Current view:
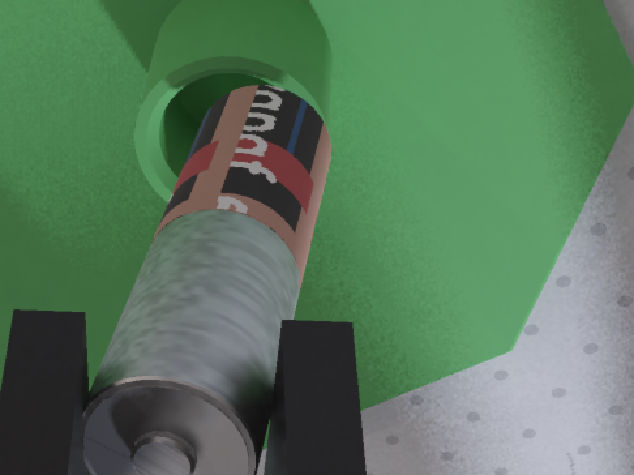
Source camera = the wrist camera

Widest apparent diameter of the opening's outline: 148 px
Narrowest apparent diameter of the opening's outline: 128 px
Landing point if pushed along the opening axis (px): (267, 124)
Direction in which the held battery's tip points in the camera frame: [0.18, -0.64, 0.75]
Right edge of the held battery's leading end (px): (330, 158)
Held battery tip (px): (264, 146)
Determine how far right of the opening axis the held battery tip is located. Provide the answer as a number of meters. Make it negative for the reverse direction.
0.0036
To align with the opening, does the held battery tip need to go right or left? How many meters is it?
Left, 0.0036 m
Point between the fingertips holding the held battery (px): (181, 389)
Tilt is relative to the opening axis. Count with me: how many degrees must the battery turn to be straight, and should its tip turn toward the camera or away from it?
4 degrees, toward the camera.
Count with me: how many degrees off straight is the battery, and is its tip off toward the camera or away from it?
4 degrees, away from the camera.
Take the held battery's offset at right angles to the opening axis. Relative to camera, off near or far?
Near
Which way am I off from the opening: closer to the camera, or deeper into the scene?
Closer to the camera.
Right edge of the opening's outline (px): (304, 155)
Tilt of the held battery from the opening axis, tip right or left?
Right
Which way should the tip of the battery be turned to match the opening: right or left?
Left
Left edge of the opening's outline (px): (157, 136)
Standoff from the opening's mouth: 0.0044 m
